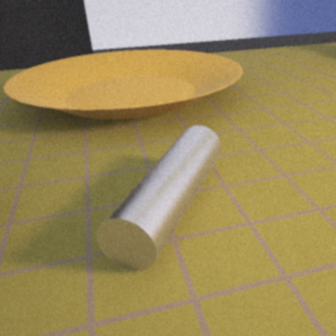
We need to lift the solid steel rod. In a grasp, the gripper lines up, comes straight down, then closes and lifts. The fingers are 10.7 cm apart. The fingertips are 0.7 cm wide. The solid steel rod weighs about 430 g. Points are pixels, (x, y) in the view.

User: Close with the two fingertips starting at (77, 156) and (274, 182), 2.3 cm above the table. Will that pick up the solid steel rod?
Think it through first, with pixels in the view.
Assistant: Way in: clear.
The fingers overlap it by 0.4 cm from their tips.
They meet a corner or a slope.
That's too steep for friction to hold.
Answer: No.
